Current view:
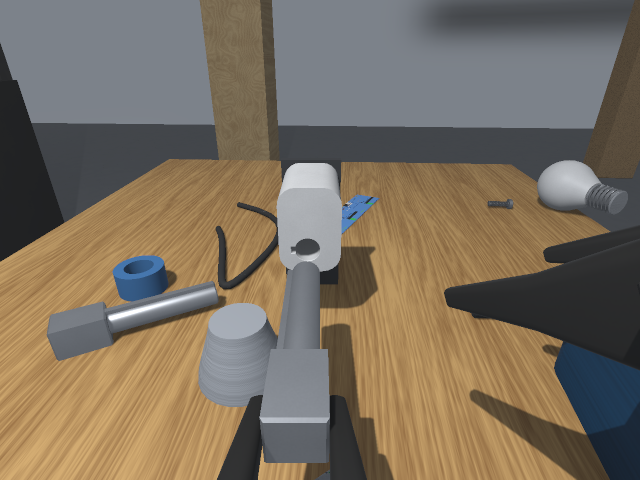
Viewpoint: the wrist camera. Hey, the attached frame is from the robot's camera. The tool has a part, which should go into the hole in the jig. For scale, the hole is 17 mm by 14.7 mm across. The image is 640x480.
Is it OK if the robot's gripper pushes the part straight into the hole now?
Yes. It's lined up and straight, so guide it straight in.

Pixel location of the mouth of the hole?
(307, 250)

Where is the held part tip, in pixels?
(306, 272)

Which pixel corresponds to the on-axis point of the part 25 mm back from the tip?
(304, 299)

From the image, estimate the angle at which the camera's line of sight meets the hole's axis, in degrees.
28

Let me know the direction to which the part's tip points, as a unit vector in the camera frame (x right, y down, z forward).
[0.00, -0.45, 0.89]

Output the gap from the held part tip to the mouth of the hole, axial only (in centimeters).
2.5

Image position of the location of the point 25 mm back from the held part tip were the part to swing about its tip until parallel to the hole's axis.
(304, 300)

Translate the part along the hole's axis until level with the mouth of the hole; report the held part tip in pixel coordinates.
(307, 250)

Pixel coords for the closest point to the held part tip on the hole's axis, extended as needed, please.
(306, 272)
